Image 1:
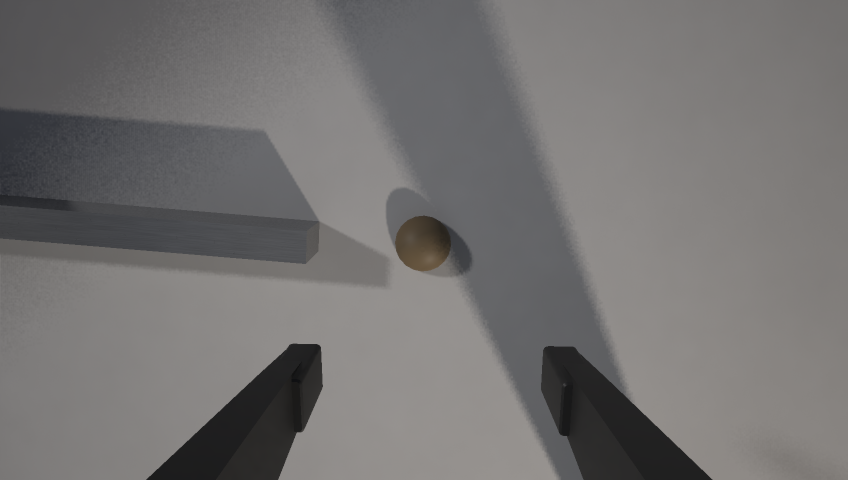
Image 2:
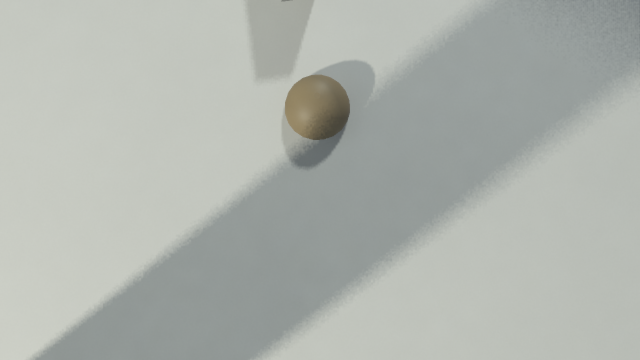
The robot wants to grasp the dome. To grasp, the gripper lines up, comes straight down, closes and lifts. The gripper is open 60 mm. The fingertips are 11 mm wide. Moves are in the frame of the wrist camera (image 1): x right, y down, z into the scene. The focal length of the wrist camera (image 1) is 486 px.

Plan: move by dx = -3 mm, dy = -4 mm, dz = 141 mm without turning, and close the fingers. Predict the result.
The fingers miss it, and close on air.
